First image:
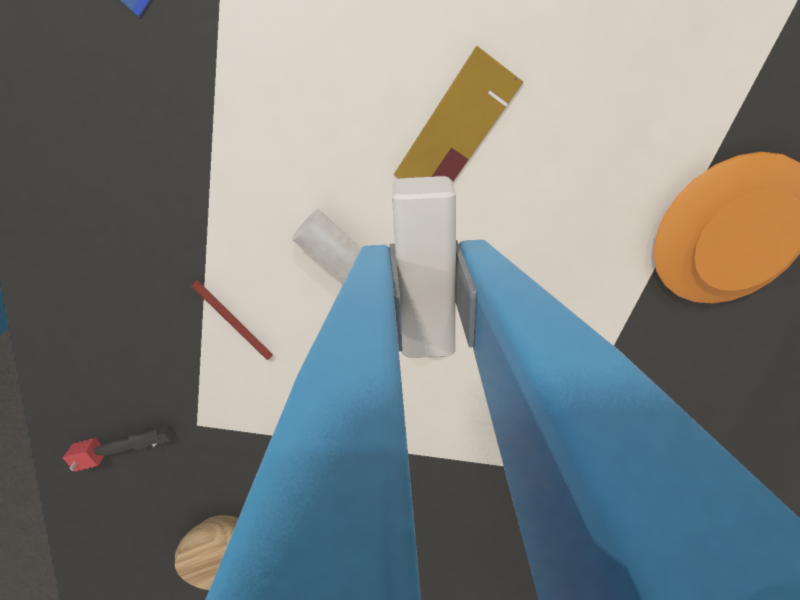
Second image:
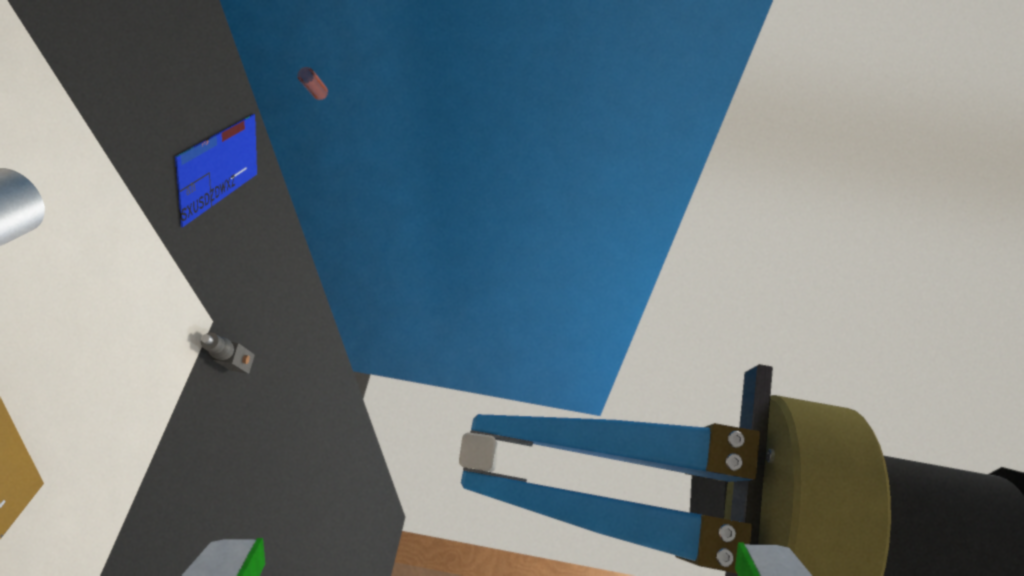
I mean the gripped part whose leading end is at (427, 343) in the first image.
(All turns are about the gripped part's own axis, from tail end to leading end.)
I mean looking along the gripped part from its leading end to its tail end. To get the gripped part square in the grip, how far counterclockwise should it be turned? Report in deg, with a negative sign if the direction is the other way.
-3
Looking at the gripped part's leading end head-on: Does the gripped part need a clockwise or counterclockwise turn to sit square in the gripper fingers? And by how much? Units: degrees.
clockwise, 3°
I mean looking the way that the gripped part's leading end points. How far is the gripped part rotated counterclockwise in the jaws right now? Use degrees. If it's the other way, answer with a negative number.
-3
